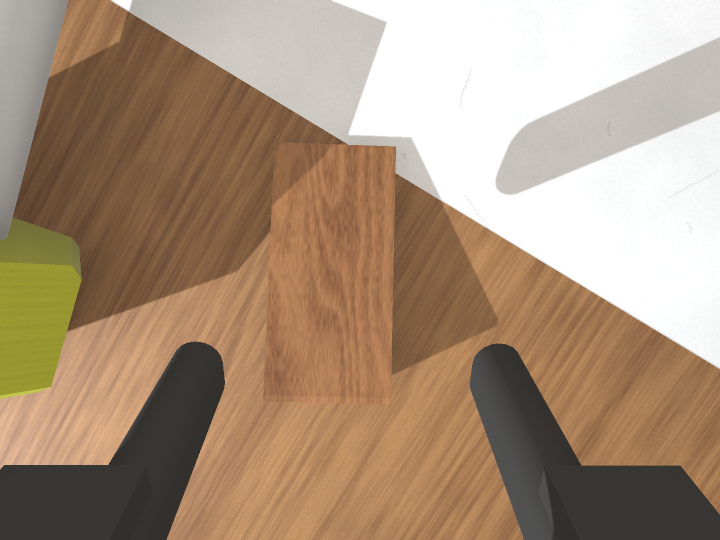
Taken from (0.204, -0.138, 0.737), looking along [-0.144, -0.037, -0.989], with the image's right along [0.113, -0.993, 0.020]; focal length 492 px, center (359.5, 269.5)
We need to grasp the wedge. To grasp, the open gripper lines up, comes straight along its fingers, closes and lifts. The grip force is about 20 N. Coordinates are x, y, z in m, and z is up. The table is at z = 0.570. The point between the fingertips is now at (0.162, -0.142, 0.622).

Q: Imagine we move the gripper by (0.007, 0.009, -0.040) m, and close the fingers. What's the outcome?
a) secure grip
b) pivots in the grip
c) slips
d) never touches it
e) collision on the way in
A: a
